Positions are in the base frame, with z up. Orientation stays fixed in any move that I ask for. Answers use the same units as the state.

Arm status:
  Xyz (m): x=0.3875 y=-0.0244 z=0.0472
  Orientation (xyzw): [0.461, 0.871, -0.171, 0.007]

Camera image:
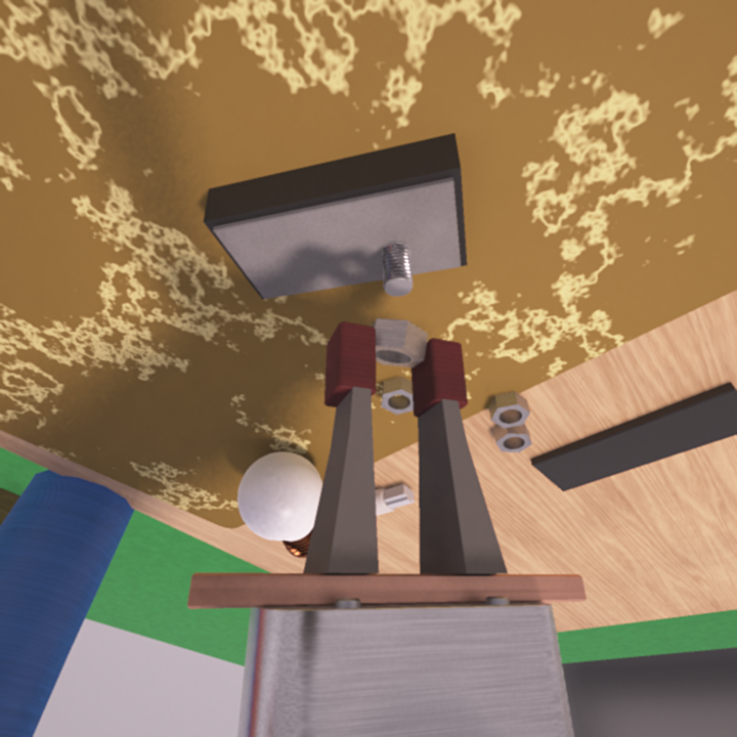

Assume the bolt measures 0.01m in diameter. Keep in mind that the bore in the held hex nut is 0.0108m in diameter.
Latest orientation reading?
[0.461, 0.871, -0.171, 0.007]
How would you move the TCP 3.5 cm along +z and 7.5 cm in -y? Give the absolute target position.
x=0.3875 y=-0.0994 z=0.0822
